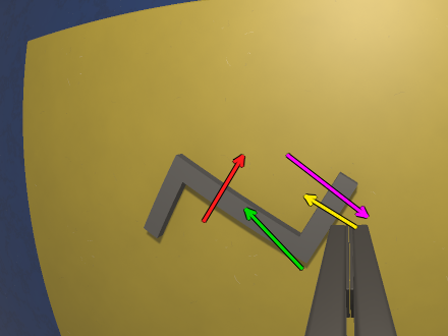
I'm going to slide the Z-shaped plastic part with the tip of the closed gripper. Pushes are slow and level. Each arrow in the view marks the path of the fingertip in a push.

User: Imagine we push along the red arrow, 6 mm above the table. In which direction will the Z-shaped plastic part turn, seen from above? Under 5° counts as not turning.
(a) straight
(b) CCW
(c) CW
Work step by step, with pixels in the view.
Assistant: The push goes from (203, 220) to (242, 156).
In the view, it goes mostly up.
The center of mass is at (240, 207).
The push's line passes left of the center of mass.
Pushing up, left of the center of mass, turns it clockwise.
Answer: c
